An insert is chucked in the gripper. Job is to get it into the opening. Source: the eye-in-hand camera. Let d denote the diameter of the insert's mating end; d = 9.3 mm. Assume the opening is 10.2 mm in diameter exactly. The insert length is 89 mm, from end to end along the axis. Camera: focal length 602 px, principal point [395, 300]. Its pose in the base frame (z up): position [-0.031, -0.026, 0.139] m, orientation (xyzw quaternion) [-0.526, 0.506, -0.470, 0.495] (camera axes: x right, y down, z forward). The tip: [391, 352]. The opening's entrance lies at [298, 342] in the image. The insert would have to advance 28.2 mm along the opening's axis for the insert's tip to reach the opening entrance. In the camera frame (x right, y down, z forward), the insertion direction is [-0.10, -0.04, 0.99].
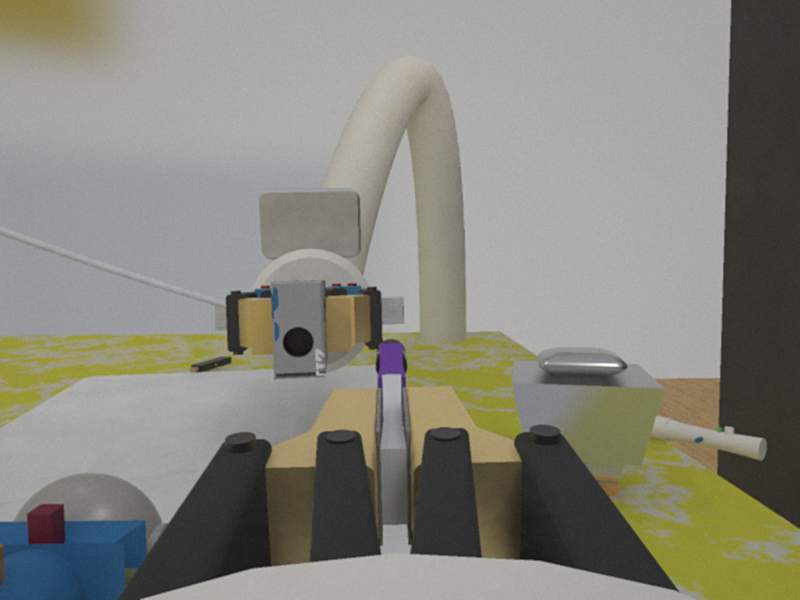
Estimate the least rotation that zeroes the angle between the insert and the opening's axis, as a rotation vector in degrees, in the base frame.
[-1, 8, 5]
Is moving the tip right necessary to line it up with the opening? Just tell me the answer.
No
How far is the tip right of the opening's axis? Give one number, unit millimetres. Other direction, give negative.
30.9
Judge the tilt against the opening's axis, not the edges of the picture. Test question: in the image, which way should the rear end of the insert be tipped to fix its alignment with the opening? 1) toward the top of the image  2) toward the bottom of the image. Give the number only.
1
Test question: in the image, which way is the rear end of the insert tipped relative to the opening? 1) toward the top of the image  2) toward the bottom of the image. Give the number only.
2
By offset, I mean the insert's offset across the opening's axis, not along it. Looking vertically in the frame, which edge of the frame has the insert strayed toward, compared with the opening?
The bottom edge
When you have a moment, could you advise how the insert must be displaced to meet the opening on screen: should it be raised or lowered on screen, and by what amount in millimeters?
Raised, 0.6 mm
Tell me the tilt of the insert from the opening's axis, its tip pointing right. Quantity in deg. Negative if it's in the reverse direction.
5
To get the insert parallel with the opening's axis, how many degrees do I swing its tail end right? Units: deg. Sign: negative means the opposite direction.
5
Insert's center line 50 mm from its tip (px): [392, 407]
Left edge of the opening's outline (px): [283, 342]
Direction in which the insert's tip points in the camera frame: [-0.01, -0.17, 0.98]
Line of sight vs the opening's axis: 7°
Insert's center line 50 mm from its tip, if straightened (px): [410, 379]
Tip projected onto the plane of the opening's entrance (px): [384, 343]
